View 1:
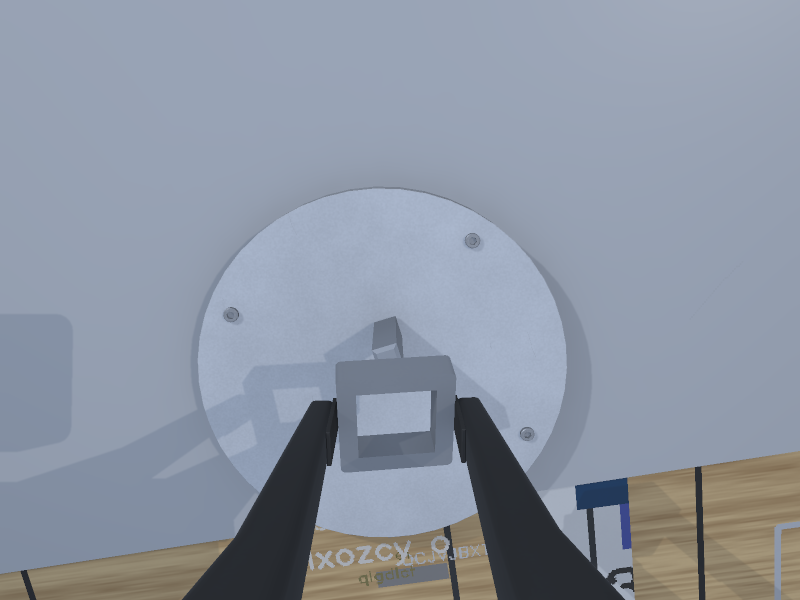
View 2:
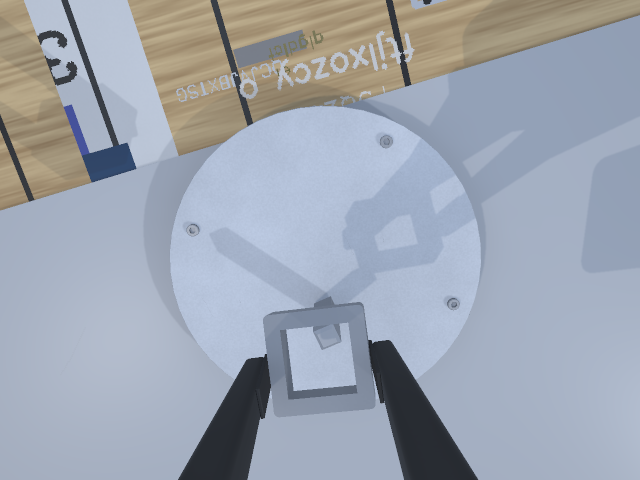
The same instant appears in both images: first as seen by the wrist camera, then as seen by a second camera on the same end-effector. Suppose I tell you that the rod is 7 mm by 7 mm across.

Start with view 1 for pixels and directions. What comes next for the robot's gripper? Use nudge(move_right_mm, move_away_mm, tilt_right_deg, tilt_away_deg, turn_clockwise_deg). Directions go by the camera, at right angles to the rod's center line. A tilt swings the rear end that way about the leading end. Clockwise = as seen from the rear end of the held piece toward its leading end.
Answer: nudge(-1.4, -4.2, -5, -14, -16)
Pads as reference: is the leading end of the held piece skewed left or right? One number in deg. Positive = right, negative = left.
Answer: -5
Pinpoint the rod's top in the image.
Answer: (387, 359)
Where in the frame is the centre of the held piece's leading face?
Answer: (393, 404)
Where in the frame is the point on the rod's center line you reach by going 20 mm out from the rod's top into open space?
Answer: (387, 387)
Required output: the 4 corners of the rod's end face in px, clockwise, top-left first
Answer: (376, 354), (393, 348), (399, 365), (381, 370)
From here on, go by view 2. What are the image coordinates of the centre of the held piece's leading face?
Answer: (321, 354)
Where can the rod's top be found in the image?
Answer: (327, 338)
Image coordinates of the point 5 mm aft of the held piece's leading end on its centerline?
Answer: (319, 359)
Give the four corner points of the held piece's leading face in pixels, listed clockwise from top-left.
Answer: (269, 312), (363, 301), (376, 399), (280, 407)
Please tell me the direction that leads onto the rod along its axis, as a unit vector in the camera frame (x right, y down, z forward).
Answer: [0.00, -0.20, 0.98]
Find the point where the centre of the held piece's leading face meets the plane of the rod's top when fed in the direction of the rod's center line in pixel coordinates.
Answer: (321, 326)
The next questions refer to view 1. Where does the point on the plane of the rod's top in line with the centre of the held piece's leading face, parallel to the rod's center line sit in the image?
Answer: (393, 374)
